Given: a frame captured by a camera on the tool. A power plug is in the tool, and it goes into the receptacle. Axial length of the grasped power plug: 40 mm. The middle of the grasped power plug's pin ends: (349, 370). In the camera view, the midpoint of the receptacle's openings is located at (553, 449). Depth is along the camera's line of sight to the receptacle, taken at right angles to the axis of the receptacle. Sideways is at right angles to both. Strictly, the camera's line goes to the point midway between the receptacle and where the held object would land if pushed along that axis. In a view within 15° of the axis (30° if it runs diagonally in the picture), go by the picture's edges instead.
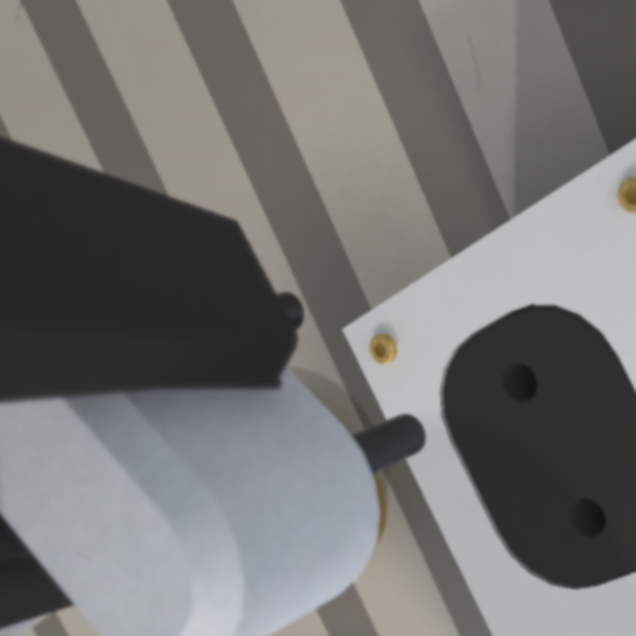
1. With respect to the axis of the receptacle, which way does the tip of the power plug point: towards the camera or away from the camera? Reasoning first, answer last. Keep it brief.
If it were straight, the power plug would be seen about 42° from end-on
It's seen about 39° from end-on
Its back end leans 42 - 39 = 3° towards the camera, so its tip points away from the camera
So: away
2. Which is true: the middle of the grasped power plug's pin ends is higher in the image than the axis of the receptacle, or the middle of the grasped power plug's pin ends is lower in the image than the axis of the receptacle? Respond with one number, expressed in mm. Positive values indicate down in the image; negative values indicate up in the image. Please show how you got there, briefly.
Tip at (349, 370), receptacle at (553, 449)
Gap along the axis ≈ 32.4 mm
Pushed straight in, it lands at (513, 313)
Its miss has a component of 141.2 px up in the image
Scale that way ≈ 7.96 px/mm
Offset = 141.2 / 7.96 = 17.7 mm
So: -17.7
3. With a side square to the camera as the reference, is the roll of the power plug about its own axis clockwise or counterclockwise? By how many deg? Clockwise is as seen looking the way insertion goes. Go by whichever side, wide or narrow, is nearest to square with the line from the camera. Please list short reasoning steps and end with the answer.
Across its tip, its midline runs from (278, 298) to (424, 447)
Square to the camera, that would run from (313, 265) to (385, 474)
So it's rolled about 32° counterclockwise
So: counterclockwise, 32°
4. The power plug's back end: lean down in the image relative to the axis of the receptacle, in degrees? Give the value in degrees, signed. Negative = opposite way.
0
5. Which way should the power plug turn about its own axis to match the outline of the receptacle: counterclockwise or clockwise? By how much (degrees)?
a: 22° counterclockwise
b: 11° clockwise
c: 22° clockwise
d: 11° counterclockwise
c
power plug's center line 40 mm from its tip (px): (44, 474)
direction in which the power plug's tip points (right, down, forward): [0.57, -0.22, 0.79]
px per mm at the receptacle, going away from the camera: 6.6
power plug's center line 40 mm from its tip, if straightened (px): (32, 482)
